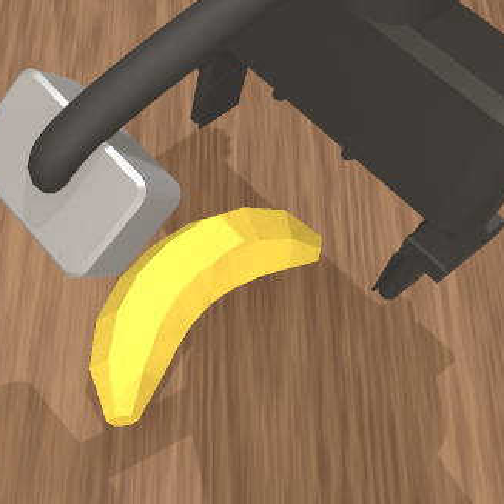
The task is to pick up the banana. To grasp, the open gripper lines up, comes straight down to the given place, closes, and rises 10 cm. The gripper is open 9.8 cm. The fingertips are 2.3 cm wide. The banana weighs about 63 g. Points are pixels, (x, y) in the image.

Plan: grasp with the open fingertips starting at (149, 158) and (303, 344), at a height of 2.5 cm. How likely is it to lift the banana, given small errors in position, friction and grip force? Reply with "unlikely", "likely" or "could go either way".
could go either way
